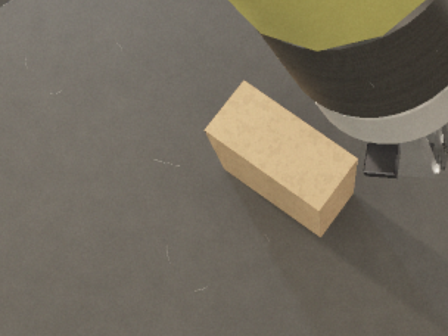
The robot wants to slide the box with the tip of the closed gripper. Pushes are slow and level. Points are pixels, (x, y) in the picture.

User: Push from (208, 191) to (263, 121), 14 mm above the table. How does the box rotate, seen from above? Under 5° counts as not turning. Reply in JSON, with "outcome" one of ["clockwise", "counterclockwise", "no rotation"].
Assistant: {"outcome": "clockwise"}
